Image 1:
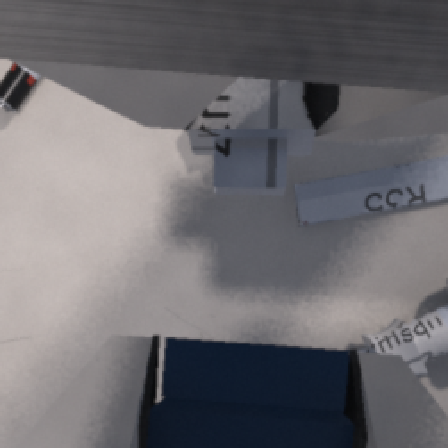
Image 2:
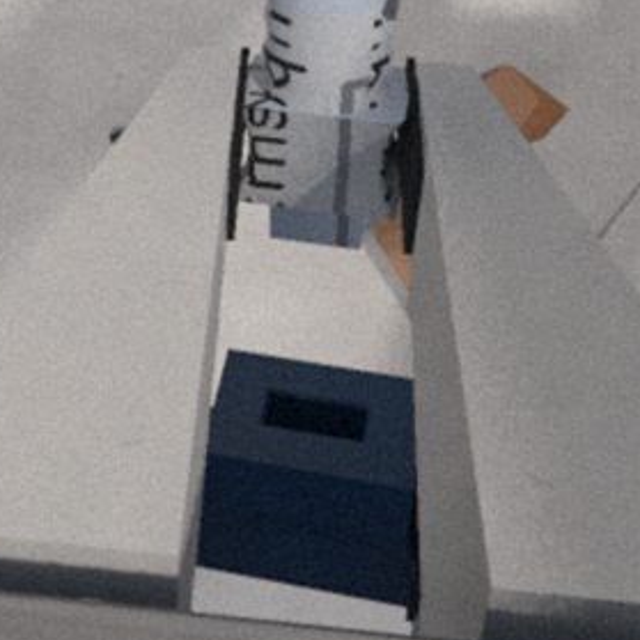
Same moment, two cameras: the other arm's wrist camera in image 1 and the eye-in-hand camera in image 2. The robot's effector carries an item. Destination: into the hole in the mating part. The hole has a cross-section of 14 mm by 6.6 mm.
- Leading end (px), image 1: (249, 191)
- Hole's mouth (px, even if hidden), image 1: (254, 345)
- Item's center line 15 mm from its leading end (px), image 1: (252, 105)
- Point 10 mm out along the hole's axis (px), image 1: (258, 285)
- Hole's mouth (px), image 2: (315, 414)
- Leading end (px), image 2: (317, 234)
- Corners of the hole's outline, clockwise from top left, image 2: (270, 390), (368, 407), (363, 440), (263, 422)
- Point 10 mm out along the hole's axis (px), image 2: (321, 362)
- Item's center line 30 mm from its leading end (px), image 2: (328, 31)
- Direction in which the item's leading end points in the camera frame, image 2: [0.03, 0.88, 0.48]
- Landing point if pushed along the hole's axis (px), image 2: (303, 380)
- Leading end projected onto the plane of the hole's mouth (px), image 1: (237, 345)
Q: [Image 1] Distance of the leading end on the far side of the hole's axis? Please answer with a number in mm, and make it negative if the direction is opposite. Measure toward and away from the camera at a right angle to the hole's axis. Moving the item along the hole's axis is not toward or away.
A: 6
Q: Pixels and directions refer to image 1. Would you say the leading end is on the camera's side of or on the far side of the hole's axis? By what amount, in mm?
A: Far side, 6 mm
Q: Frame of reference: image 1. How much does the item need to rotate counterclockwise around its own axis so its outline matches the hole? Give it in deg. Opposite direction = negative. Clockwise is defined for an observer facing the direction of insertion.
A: 2
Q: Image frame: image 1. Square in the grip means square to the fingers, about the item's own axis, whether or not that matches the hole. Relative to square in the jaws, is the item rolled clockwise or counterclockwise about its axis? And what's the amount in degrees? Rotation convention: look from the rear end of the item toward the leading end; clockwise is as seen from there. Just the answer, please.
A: Clockwise, 9°
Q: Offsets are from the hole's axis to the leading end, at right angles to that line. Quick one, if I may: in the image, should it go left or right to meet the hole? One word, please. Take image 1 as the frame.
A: right
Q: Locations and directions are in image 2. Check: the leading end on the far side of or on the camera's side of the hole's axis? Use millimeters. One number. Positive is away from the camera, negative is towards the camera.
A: 7
